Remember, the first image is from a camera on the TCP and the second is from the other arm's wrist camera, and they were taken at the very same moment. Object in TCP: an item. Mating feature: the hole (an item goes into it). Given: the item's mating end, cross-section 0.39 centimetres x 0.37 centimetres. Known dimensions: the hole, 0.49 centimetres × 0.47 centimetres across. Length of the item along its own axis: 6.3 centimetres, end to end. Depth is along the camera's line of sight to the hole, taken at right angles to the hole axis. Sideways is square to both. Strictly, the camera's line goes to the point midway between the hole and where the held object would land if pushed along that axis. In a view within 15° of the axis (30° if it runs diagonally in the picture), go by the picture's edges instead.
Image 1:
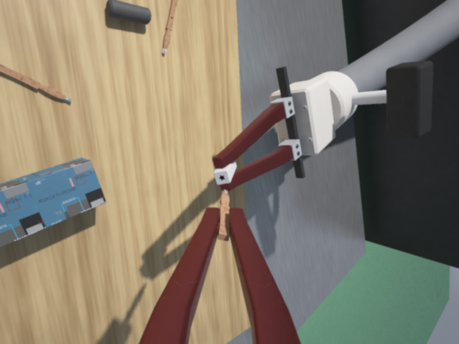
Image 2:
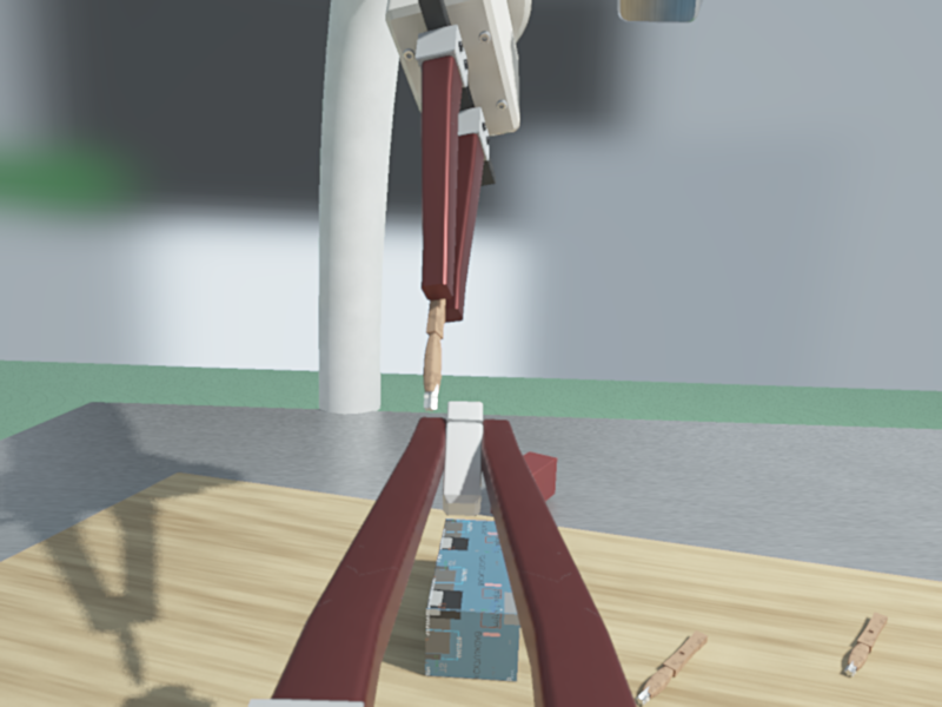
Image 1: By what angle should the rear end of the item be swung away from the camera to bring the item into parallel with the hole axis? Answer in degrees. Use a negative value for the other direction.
6
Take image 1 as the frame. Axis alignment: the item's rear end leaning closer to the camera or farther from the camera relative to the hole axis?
Closer
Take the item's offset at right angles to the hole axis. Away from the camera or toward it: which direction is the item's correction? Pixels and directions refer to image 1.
Toward the camera.
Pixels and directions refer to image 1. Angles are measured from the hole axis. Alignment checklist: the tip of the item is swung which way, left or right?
left
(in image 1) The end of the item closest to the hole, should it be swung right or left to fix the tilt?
It should be swung right.
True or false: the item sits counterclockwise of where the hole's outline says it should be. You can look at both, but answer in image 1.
False.
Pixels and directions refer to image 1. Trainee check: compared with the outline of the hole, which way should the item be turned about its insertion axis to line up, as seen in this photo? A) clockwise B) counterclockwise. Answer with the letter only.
B
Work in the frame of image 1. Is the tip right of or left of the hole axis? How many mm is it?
Right, 6 mm
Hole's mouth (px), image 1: (221, 177)
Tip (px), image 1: (224, 191)
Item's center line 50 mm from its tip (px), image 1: (224, 225)
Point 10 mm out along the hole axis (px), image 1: (219, 183)
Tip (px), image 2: (429, 409)
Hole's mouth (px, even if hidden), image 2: (464, 411)
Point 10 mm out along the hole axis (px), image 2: (465, 386)
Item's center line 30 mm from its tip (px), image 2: (435, 329)
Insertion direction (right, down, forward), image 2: [-0.02, 0.76, -0.65]
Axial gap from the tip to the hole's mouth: 1 mm
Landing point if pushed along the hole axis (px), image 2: (429, 411)
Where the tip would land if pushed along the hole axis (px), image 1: (225, 190)
